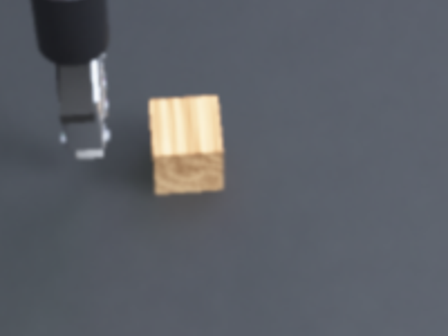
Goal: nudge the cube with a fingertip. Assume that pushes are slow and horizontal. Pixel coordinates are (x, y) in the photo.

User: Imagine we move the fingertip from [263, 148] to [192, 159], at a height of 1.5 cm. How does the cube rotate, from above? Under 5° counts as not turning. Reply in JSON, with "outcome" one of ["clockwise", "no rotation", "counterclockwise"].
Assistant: {"outcome": "clockwise"}
